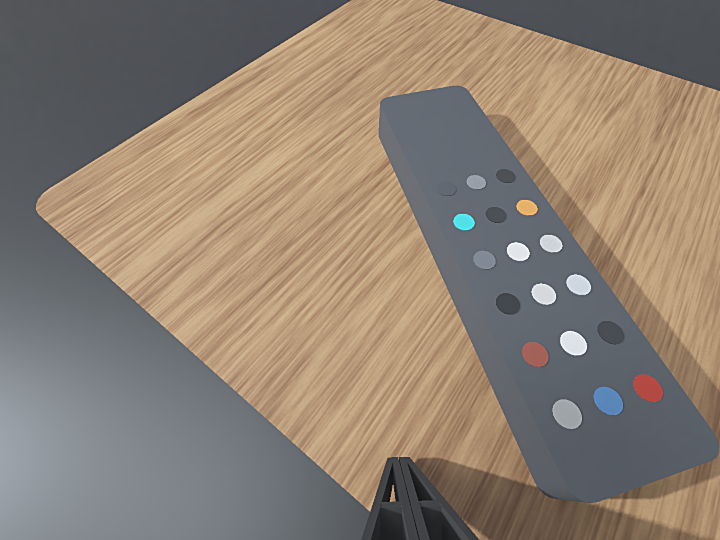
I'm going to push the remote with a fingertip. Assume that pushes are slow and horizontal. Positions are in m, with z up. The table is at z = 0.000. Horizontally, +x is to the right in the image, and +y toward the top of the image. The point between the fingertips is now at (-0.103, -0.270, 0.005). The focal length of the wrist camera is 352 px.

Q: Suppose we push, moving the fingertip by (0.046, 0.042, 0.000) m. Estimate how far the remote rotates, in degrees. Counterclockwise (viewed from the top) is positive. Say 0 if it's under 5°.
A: 15
